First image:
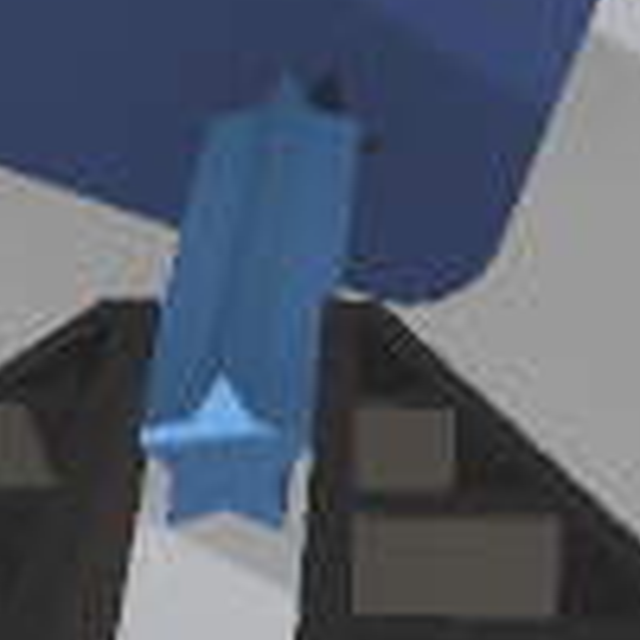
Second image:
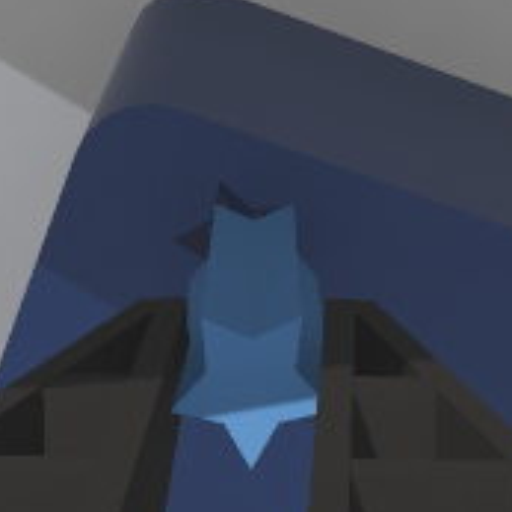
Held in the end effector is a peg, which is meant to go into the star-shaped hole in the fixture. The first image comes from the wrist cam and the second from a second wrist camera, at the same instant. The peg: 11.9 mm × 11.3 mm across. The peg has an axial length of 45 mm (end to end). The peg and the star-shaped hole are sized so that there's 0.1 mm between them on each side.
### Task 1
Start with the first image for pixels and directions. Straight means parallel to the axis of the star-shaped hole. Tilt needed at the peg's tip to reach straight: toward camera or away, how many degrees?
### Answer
Away, 10°
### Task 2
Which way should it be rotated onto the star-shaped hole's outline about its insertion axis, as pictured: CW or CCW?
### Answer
CW
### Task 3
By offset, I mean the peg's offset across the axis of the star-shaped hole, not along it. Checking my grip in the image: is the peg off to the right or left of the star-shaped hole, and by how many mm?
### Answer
Left, 2 mm
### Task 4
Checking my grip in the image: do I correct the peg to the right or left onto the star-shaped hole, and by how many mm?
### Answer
Right, 2 mm
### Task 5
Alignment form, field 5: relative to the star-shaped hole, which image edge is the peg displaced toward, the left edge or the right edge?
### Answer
Left edge
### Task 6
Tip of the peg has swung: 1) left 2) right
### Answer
2
